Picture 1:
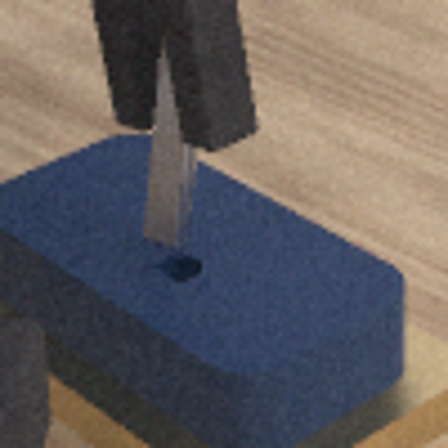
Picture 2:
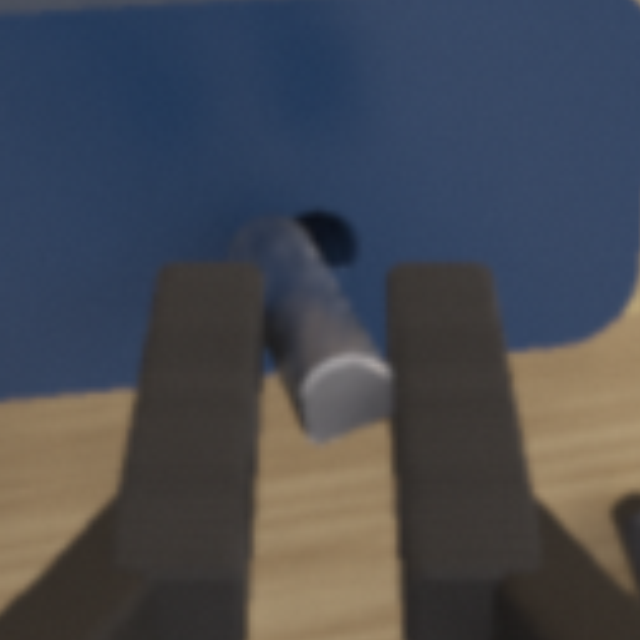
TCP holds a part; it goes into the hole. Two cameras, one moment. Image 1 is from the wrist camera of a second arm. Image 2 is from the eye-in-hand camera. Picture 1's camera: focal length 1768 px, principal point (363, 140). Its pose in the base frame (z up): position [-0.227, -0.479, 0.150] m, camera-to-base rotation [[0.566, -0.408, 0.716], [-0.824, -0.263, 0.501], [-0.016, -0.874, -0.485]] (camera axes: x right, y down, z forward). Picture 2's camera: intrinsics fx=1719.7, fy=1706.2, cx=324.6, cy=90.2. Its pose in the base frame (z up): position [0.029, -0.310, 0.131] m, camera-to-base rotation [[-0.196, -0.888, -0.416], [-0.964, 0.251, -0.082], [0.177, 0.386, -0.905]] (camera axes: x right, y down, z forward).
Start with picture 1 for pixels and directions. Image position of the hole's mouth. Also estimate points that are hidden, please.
(176, 268)

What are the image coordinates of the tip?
(165, 240)

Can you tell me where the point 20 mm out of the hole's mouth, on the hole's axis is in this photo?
(168, 159)

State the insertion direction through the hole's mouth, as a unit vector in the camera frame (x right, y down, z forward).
[0.02, 0.87, 0.49]

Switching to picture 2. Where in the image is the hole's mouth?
(314, 250)

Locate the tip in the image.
(268, 252)

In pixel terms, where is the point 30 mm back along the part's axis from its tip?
(331, 371)

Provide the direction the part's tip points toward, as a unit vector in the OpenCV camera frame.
[-0.18, -0.20, 0.96]

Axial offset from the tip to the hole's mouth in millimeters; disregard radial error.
2 mm

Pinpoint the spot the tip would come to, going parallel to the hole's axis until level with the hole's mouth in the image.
(264, 239)

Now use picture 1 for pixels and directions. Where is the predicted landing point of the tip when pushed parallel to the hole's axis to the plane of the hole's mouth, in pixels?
(166, 253)

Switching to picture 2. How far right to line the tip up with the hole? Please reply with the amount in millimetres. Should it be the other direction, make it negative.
+4

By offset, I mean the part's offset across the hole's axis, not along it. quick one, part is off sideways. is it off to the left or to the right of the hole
to the left

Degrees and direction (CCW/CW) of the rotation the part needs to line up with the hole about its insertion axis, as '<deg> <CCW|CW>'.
17 CW

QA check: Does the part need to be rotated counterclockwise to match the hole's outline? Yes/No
No

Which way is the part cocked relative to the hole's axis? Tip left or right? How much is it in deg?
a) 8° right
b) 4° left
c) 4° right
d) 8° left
b

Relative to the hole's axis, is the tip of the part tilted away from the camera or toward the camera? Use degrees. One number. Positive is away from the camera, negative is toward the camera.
+11

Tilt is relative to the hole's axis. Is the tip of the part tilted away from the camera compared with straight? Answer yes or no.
yes

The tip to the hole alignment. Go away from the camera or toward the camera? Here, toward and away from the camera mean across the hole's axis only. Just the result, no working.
away
